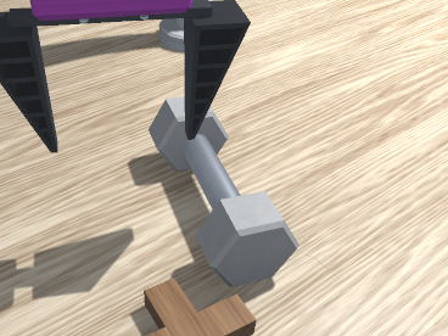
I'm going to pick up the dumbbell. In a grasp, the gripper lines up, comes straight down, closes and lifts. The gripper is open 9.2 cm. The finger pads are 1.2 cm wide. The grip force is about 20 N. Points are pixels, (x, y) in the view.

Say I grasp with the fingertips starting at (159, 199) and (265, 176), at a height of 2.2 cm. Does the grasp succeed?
Yes
